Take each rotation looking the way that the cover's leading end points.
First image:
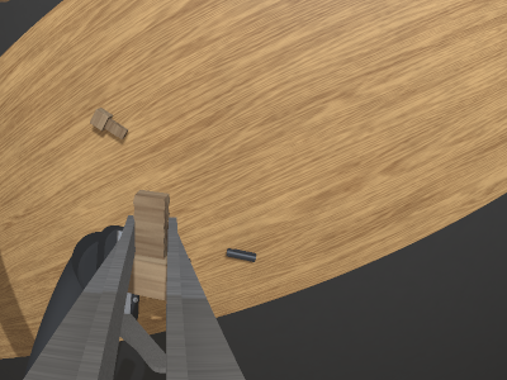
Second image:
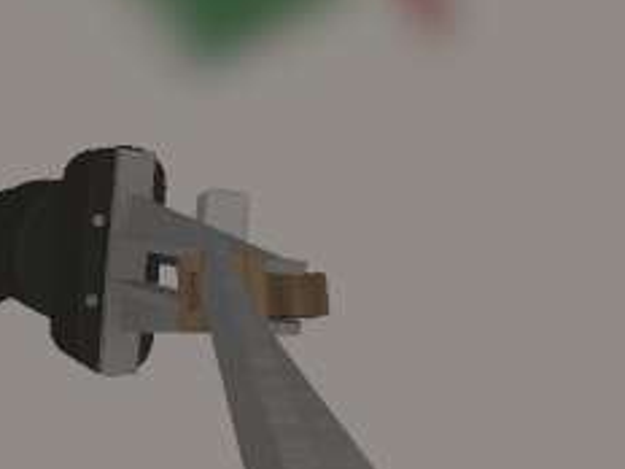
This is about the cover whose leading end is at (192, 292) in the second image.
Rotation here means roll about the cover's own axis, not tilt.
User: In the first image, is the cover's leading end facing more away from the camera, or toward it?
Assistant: away
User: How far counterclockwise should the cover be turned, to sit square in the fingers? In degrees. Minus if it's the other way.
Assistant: 15
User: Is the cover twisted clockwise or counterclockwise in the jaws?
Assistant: clockwise
